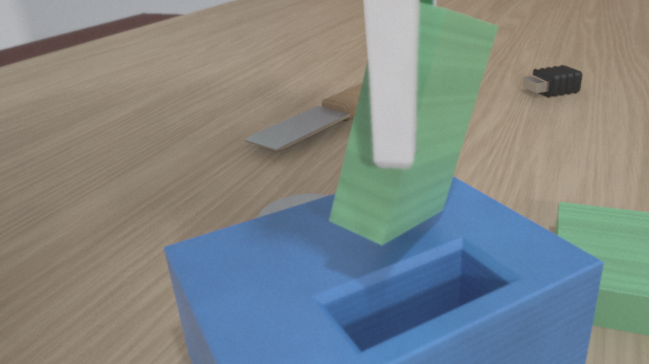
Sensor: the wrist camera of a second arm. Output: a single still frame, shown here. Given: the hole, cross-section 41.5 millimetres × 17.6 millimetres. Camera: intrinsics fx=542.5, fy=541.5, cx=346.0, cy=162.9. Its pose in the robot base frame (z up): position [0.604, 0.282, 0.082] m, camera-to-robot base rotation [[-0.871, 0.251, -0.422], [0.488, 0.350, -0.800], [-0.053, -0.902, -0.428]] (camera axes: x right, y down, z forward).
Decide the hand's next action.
Tilt the grasped piece's top 15° left and 11° toward the camera, pivoting on its bottom. Twist it 29° clockwise, as seen from its top. Move the grasped piece 6.3 mm right and 16.7 mm toward the camera. Then guide it straight in.
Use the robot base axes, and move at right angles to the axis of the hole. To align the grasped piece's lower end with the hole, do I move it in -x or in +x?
+x
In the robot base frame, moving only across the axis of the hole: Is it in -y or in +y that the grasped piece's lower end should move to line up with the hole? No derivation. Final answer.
+y
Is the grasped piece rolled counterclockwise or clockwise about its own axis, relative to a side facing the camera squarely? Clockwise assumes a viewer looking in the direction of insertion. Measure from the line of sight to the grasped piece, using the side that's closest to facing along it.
Clockwise
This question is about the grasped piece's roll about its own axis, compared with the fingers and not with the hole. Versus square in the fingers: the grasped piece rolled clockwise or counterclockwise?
Clockwise
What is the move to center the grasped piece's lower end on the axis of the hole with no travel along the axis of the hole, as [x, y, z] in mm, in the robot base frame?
[4.2, 17.4, 0.0]
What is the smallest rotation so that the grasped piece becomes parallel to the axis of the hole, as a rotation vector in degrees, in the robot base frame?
[0, 18, 0]
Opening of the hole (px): (417,287)
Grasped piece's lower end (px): (391,215)
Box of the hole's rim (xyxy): [322, 242, 510, 344]
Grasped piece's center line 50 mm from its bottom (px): (445,19)
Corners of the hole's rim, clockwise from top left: (322,298), (462,242), (510,276), (361,344)
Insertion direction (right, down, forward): [0.05, 0.90, 0.43]
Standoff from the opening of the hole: 9.7 mm
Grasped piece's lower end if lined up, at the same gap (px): (418,253)
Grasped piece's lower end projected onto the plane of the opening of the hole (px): (391,246)
